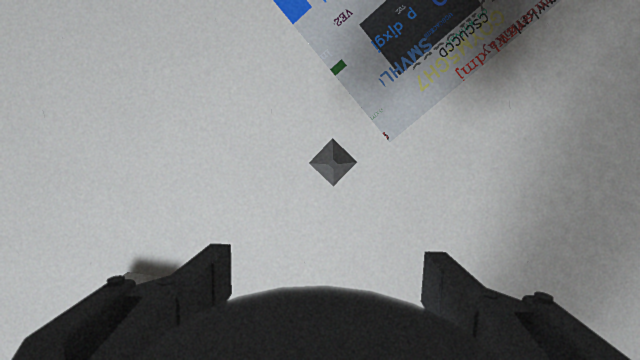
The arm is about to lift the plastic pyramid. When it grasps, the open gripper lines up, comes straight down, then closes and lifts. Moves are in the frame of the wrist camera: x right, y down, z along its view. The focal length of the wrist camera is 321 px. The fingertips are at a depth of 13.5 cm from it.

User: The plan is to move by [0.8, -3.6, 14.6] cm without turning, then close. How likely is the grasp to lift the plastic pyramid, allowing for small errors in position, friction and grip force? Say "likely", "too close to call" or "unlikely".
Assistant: unlikely

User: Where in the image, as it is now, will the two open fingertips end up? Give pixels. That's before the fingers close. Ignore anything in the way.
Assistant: [286, 181] and [377, 184]
